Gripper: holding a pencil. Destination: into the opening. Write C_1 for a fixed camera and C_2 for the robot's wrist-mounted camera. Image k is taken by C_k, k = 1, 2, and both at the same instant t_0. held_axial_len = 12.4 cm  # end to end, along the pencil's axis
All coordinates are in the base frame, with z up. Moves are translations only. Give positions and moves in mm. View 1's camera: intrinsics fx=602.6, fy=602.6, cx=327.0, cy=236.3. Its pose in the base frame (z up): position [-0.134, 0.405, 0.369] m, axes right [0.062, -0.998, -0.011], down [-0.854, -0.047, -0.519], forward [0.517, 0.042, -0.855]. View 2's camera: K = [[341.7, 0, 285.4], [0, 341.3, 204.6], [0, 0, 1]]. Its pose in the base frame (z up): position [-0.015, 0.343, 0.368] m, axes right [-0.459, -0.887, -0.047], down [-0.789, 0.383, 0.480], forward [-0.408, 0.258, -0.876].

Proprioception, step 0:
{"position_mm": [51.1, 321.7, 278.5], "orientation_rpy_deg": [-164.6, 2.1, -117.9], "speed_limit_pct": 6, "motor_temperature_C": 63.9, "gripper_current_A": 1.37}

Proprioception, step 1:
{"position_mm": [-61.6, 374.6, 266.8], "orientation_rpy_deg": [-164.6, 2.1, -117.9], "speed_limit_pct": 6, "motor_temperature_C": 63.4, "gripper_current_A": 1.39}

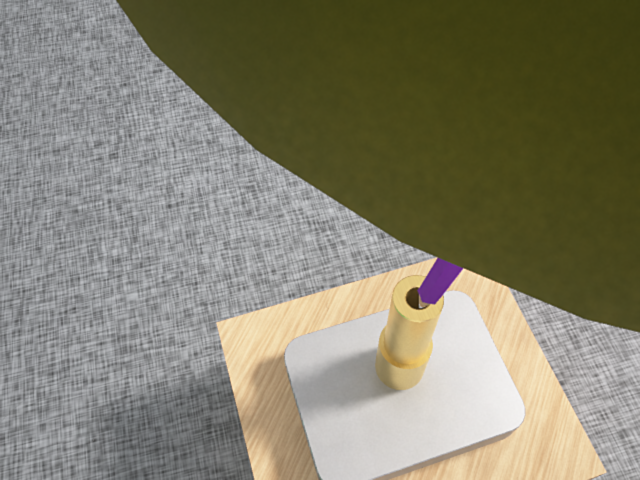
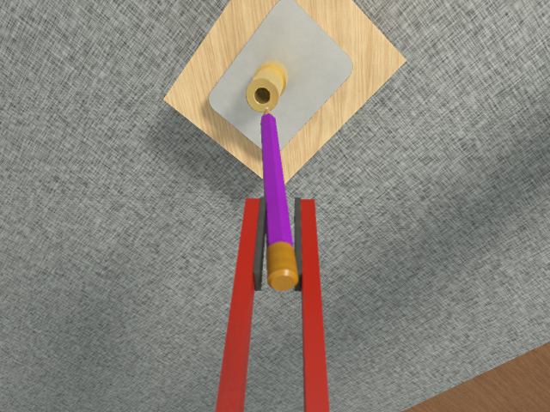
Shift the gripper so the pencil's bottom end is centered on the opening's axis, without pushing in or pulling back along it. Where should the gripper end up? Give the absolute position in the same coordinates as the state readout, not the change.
[-55.6, 374.7, 266.8]
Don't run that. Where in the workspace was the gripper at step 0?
[51.1, 321.7, 278.5]
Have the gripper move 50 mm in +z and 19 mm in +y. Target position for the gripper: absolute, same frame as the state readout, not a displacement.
[-61.6, 393.6, 316.8]
